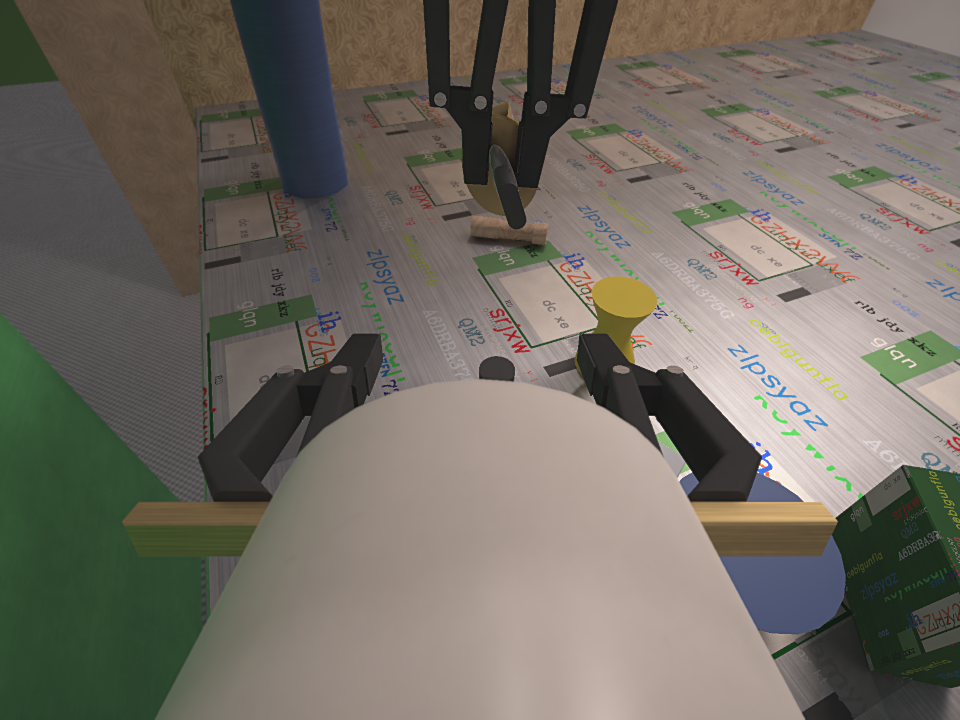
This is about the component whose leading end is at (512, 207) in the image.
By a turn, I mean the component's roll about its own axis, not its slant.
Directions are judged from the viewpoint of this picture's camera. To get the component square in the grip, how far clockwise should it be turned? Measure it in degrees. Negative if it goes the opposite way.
24
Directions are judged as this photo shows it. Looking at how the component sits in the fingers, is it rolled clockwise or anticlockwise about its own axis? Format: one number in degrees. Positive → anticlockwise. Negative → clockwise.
24
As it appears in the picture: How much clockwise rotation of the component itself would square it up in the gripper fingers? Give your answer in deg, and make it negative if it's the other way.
24
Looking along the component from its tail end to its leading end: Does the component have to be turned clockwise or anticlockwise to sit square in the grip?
Anticlockwise
